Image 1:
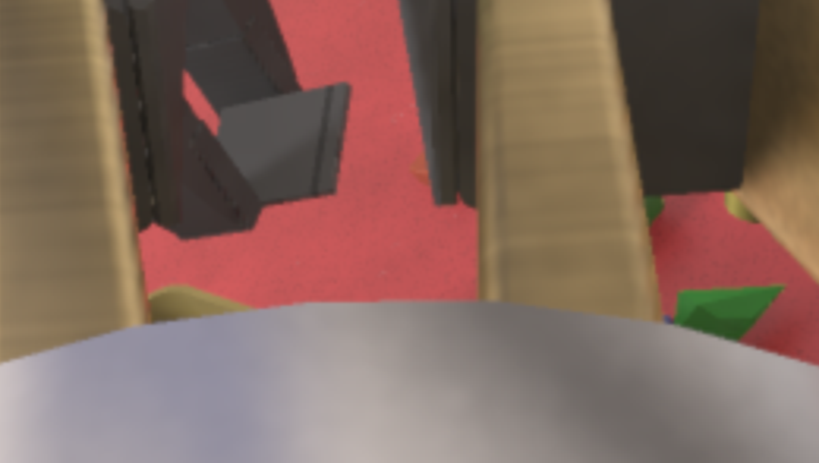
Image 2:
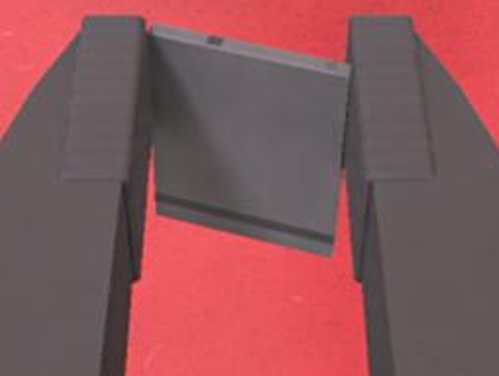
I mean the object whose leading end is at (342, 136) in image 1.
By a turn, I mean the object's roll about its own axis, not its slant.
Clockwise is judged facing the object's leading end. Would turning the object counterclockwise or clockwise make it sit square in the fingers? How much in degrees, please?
clockwise, 17°
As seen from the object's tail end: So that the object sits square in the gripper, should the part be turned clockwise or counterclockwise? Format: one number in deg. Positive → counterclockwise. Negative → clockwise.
17
